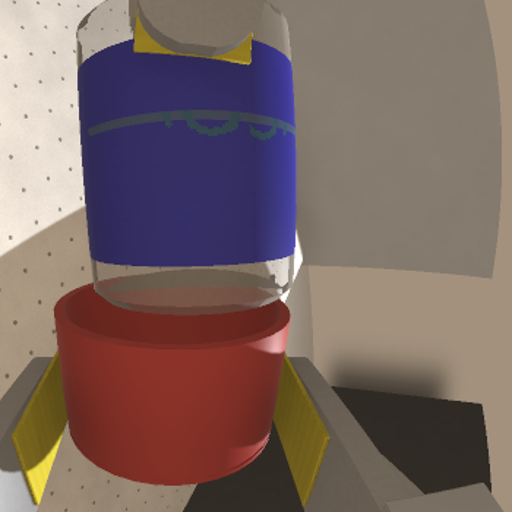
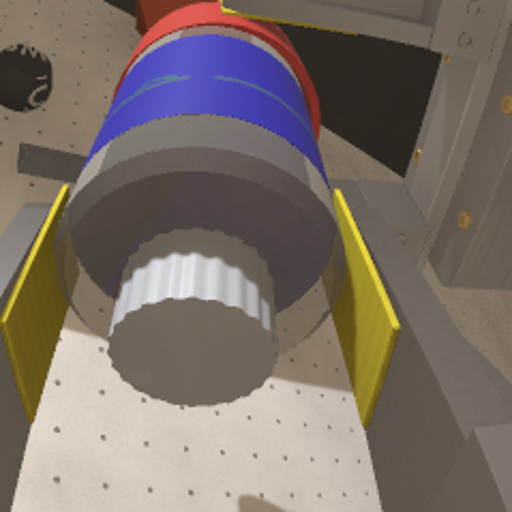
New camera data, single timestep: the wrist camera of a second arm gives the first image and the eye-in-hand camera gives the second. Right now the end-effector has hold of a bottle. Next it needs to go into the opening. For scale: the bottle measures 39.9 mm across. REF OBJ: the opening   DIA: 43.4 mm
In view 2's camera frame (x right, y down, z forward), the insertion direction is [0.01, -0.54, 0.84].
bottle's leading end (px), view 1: (193, 286)
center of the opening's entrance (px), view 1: (172, 300)
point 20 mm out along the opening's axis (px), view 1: (174, 200)
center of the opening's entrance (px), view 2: (215, 126)
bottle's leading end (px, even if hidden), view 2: (211, 112)
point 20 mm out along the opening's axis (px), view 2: (214, 167)
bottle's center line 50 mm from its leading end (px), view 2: (199, 264)
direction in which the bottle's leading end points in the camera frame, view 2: [0.04, -0.59, 0.81]
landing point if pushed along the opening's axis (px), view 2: (211, 108)
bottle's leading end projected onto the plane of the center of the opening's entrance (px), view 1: (193, 298)
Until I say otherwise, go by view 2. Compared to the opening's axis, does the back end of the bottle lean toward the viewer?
no
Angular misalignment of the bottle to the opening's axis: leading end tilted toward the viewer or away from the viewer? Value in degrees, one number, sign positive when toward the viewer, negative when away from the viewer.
+4
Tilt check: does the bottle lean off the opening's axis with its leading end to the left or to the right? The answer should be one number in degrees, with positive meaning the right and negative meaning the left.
+1
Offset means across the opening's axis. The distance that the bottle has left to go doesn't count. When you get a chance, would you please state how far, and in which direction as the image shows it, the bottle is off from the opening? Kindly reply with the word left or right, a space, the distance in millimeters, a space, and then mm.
left 1 mm
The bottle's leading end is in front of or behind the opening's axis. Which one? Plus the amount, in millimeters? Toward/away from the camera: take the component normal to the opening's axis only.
in front, 4 mm
